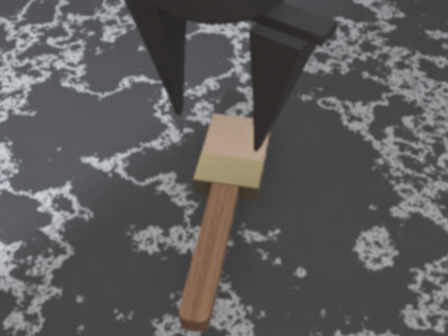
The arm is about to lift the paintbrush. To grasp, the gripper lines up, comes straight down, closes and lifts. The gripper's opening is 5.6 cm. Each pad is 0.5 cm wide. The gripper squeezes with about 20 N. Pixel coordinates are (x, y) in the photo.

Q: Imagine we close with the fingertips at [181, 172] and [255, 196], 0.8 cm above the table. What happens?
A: It's held firmly, and lifts cleanly.
